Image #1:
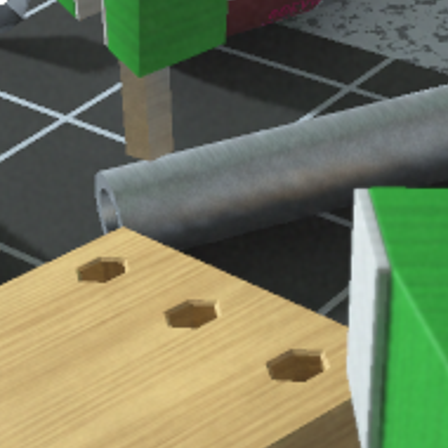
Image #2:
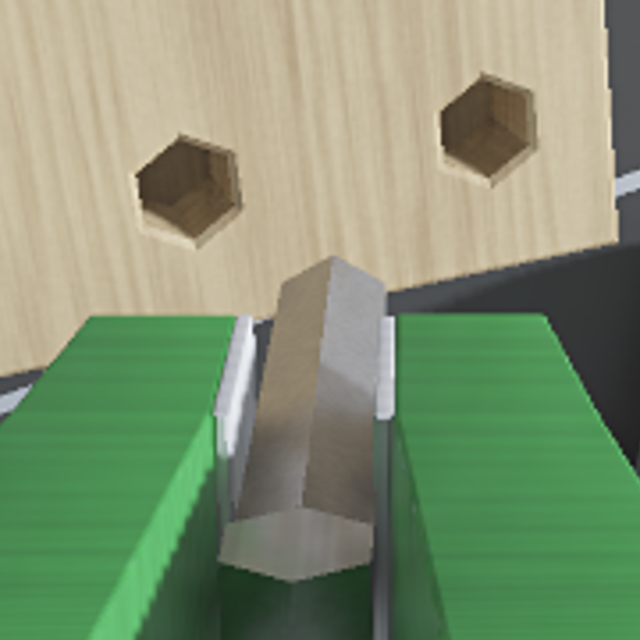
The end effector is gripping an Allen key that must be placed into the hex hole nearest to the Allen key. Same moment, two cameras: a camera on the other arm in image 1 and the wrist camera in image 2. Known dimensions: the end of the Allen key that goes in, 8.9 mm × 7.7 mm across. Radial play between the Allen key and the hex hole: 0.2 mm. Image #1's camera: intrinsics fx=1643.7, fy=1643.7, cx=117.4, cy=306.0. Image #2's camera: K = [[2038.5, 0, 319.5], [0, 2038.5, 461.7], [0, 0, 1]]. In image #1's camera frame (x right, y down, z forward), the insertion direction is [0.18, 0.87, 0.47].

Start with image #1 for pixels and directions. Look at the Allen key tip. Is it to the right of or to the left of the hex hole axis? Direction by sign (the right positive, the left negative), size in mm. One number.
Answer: -1.8

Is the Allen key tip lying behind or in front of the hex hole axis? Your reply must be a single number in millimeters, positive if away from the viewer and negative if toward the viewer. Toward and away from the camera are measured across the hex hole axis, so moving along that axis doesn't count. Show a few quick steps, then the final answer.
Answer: Image #1: tip at (149, 147), hex hole at (192, 313)
Image #2: tip at (334, 309), hex hole at (186, 192)
Let g be the gap along the axis, d the offset away from image #1's camera, and s the offset to the right in image #1
s ≈ -1.8 mm
In image #1 it looks 28.4 mm out along the axis: 0.88 g + 0.48 d = 28.4
In image #2 it looks 13.3 mm out along the axis: 0.35 g + 0.78 d + 0.52 s = 13.3
Solving: g = 29.6 mm, d = 5.0 mm
Answer: 5.0

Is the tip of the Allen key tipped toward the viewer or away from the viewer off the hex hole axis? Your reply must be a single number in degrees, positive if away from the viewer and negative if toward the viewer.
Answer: 17

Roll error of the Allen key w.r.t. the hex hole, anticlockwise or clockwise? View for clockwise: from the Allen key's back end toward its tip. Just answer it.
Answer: Clockwise

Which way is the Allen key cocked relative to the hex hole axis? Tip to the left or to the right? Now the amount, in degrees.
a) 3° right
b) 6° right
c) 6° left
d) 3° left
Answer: c

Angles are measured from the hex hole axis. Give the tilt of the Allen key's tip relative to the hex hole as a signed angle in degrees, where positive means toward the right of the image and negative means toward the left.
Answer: -6°

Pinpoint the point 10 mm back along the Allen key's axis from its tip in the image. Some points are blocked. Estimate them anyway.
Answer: (146, 98)

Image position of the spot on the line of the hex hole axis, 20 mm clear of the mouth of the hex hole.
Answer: (172, 209)

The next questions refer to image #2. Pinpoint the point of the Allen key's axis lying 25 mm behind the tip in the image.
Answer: (319, 438)

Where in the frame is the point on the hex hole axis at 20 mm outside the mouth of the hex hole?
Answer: (238, 267)

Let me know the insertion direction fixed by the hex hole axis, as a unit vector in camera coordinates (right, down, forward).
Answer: [-0.26, -0.41, 0.87]

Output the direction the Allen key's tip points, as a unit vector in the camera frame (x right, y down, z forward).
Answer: [0.04, -0.40, 0.92]

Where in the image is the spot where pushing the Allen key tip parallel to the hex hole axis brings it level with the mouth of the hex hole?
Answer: (243, 191)

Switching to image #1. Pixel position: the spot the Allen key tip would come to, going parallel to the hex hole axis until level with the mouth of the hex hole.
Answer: (179, 302)

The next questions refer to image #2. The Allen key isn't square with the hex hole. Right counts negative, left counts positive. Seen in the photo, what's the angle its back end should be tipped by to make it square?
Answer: -18°
